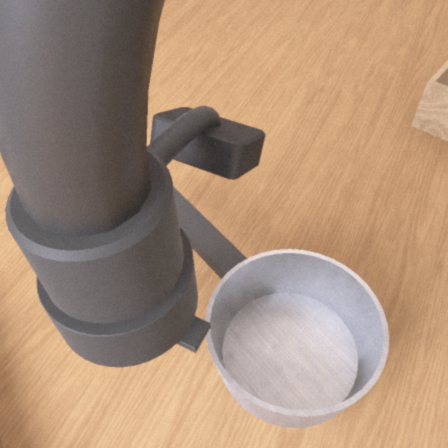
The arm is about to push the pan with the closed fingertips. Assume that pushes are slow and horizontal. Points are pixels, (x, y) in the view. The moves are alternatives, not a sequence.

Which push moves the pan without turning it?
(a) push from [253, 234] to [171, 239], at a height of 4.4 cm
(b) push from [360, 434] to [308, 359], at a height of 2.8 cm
(b)
